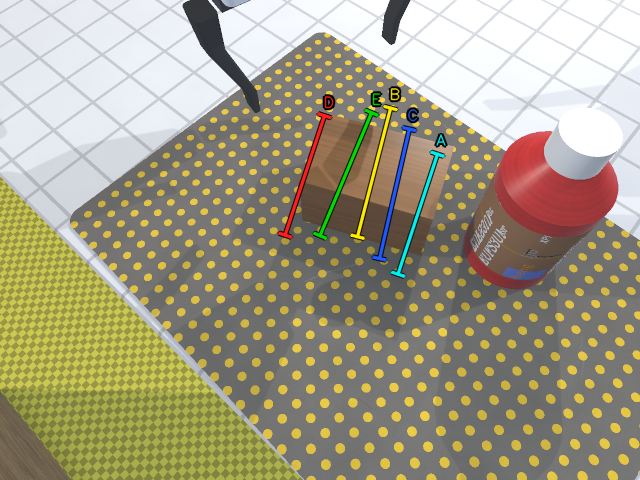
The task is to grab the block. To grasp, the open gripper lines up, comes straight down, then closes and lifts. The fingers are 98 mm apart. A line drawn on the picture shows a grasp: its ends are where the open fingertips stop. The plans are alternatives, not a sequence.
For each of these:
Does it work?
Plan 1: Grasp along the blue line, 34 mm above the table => Yes.
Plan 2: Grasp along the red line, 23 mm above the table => No.
